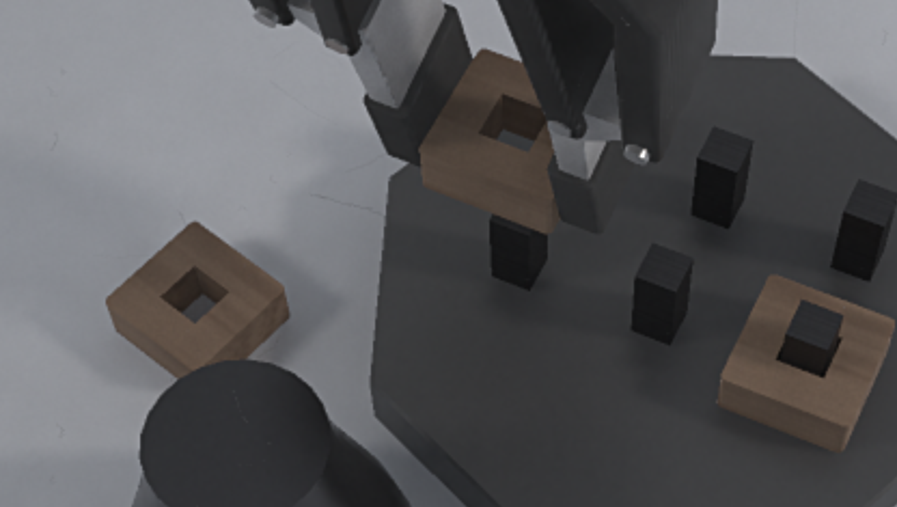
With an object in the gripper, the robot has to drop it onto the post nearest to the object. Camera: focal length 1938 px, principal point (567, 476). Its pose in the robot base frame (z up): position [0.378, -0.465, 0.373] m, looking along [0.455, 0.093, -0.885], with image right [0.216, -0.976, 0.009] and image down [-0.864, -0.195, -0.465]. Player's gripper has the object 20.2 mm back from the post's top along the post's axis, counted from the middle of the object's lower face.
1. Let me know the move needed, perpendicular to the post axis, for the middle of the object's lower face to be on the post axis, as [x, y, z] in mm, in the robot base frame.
[0.7, -0.1, 0.0]

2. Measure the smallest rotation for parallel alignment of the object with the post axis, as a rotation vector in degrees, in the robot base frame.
[0, 0, 0]

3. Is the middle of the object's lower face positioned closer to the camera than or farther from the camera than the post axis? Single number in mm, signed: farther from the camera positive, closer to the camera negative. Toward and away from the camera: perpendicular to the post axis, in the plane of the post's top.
-1

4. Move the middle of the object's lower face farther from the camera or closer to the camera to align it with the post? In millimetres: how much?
1 mm farther

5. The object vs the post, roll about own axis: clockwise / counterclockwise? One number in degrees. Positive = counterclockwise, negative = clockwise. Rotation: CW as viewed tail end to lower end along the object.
0

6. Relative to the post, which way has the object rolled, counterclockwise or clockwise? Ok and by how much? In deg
0 deg

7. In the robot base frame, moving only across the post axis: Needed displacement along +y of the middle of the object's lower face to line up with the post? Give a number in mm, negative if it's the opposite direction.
0

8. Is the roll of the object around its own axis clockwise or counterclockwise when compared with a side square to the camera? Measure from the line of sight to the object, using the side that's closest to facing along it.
Clockwise

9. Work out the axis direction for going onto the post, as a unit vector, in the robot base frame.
[0.00, 0.00, -1.00]
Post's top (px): (518, 211)
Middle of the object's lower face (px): (515, 158)
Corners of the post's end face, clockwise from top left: (507, 187), (547, 202), (529, 235), (488, 220)
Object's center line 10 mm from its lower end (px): (515, 129)
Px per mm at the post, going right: 4.5
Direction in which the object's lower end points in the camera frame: [-0.01, 0.46, 0.89]
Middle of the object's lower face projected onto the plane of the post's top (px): (517, 213)
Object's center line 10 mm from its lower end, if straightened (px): (514, 129)
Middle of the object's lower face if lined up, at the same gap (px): (517, 156)
